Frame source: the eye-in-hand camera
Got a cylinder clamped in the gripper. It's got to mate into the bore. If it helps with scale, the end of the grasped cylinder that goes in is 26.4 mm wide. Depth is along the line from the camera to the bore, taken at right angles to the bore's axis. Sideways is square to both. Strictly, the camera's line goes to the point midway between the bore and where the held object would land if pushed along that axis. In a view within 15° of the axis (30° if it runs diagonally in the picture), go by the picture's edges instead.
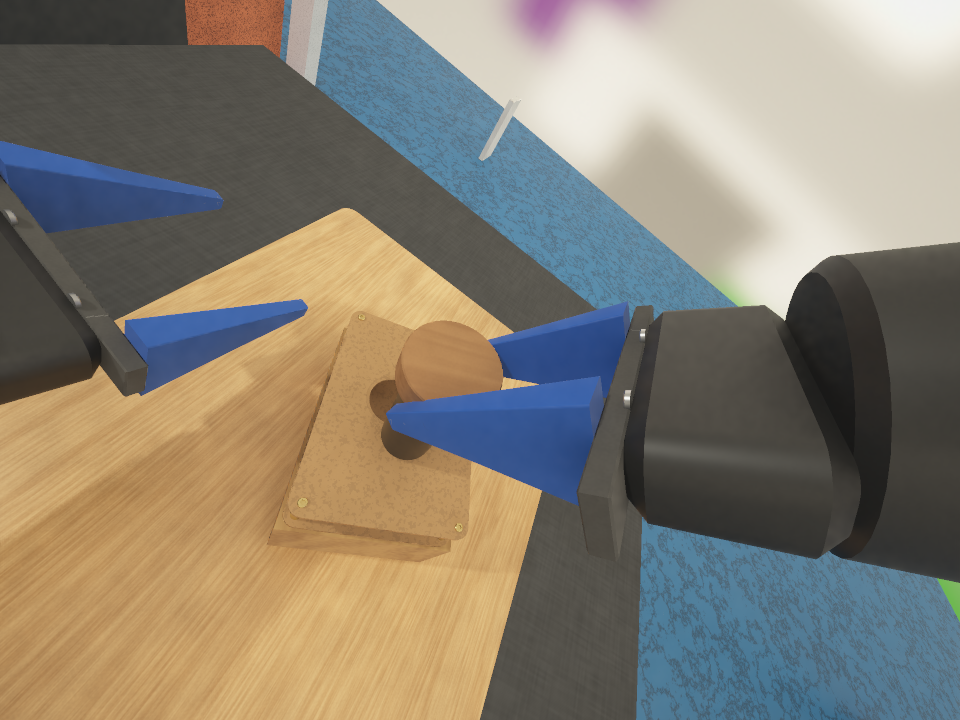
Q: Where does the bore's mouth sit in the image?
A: [395, 400]

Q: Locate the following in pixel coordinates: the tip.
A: [407, 434]

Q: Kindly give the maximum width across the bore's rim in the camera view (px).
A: 51

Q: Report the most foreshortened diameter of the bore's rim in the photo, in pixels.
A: 44

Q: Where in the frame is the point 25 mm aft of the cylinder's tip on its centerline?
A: [419, 416]

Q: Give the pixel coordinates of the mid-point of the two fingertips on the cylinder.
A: [427, 383]

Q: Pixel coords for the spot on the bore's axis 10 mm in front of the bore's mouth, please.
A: [401, 392]

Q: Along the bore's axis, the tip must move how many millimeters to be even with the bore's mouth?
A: 3 mm

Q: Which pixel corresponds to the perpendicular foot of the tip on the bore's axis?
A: [397, 398]

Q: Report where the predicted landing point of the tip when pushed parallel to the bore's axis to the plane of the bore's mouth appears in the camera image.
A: [405, 436]

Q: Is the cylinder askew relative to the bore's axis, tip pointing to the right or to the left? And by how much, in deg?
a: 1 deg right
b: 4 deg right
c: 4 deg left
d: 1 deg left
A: b

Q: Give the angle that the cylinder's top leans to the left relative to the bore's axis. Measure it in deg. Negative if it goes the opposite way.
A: 4

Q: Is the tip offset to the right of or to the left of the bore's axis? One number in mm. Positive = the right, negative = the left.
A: 16

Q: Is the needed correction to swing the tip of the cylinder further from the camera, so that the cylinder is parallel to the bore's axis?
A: No

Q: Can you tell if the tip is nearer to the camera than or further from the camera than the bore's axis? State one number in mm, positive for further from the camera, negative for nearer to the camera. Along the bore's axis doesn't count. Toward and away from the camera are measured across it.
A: -13

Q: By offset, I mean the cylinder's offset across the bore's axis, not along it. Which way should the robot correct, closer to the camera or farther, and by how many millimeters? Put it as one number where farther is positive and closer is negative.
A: +13 mm
